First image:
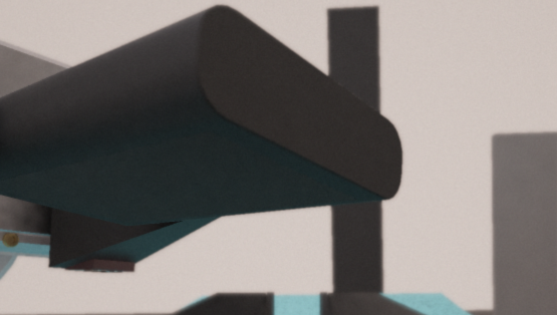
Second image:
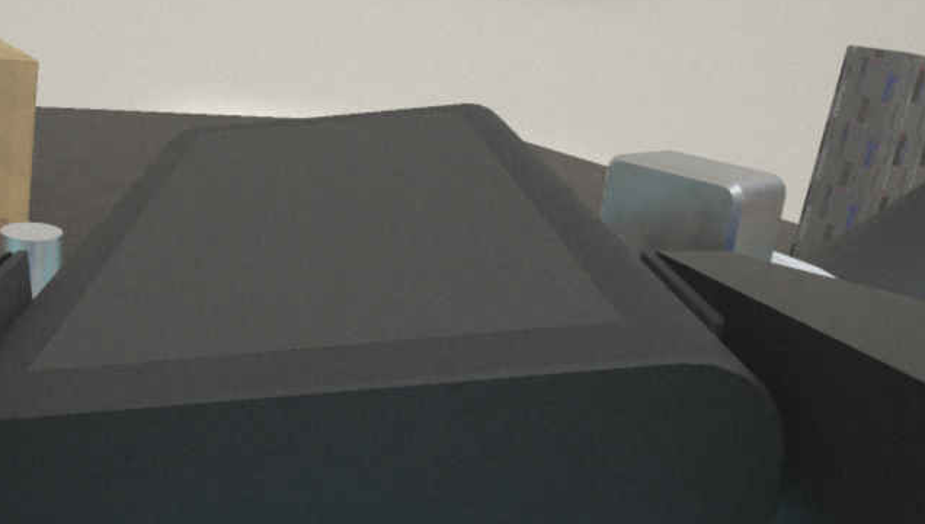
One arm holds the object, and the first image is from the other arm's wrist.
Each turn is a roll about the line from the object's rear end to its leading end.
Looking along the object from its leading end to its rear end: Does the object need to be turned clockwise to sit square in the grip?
No

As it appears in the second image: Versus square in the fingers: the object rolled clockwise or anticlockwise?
Anticlockwise

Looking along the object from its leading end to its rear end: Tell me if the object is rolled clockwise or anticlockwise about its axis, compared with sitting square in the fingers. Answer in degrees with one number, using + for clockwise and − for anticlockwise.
5
